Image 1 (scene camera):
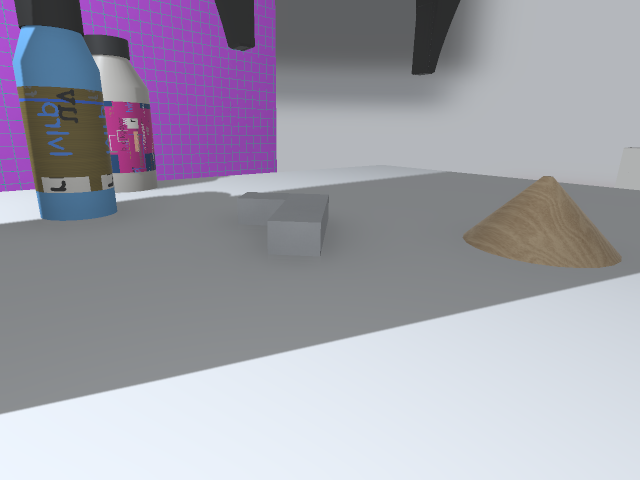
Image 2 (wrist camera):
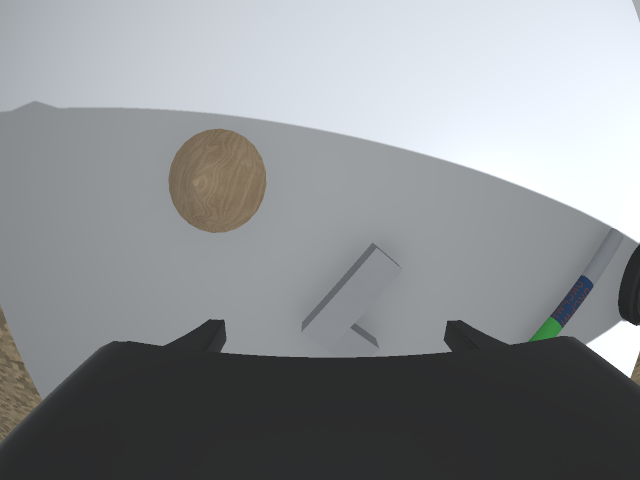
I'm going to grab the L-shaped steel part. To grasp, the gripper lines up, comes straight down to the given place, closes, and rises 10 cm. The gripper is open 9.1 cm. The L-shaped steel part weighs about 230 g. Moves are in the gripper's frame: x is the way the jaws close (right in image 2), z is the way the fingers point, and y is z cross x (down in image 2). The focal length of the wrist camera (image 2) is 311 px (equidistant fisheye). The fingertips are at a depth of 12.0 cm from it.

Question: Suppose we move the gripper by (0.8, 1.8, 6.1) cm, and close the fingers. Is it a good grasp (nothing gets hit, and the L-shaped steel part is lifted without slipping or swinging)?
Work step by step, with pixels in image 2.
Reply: Open fingertips: (267, 308) and (415, 309)
Their height above the table: 1.7 cm
Way in: clear.
Between the pads: nothing. They close 0.2 cm short of it.
Answer: No
